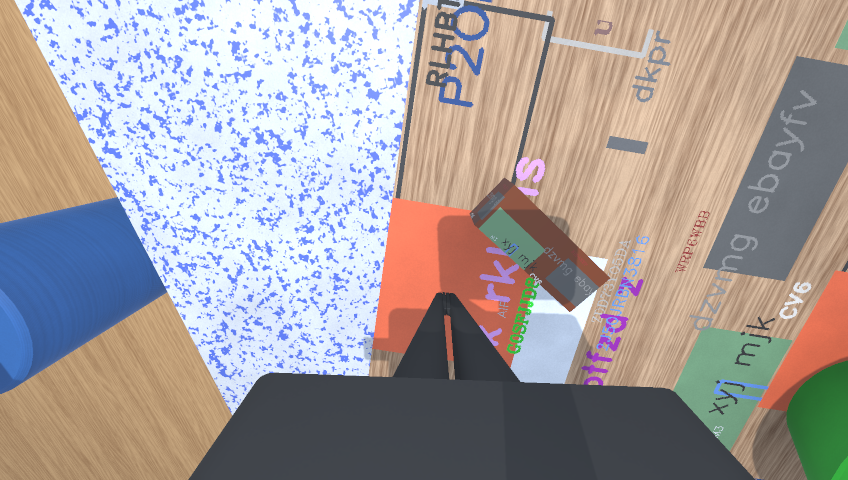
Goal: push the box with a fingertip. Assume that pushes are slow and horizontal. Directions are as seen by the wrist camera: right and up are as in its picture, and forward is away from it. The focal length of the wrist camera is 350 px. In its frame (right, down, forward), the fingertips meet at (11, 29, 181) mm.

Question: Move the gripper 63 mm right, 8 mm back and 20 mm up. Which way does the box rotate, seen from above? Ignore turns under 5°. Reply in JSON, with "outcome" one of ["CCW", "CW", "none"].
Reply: {"outcome": "CCW"}

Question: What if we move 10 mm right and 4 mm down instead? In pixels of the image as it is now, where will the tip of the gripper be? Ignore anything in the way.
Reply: (464, 303)
